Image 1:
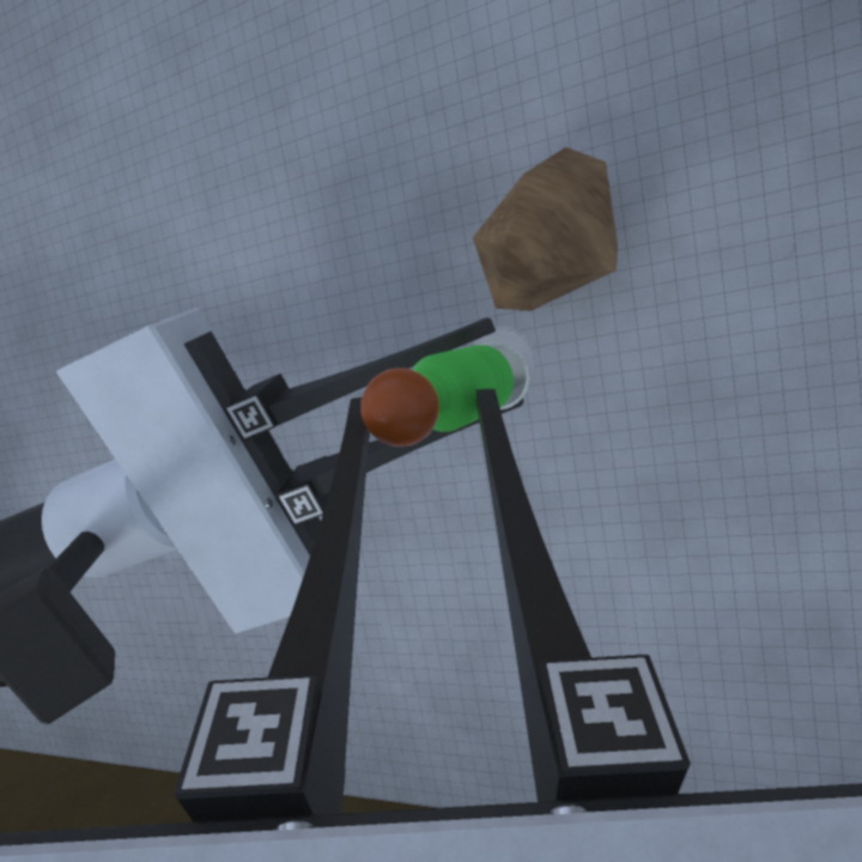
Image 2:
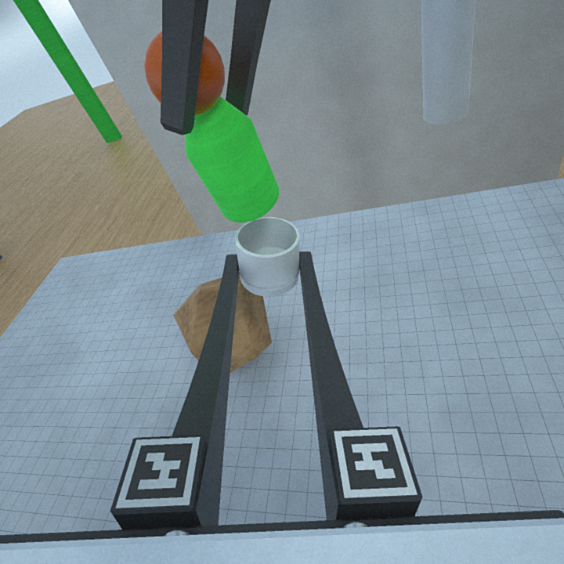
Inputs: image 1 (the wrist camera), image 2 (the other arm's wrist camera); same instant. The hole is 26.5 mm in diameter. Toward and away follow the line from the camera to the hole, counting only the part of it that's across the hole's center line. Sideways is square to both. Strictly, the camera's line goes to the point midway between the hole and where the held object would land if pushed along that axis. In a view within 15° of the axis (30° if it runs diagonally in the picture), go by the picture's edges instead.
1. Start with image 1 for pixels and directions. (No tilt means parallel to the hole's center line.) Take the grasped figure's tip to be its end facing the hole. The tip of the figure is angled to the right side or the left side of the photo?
It is angled to the right side.

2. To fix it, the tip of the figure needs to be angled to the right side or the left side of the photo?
It needs to be angled to the left side.

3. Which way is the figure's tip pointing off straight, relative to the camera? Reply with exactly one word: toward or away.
away

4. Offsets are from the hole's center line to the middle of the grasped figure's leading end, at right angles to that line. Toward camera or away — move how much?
5.2 mm away from the camera.

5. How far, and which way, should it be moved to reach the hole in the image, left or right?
3.7 mm right
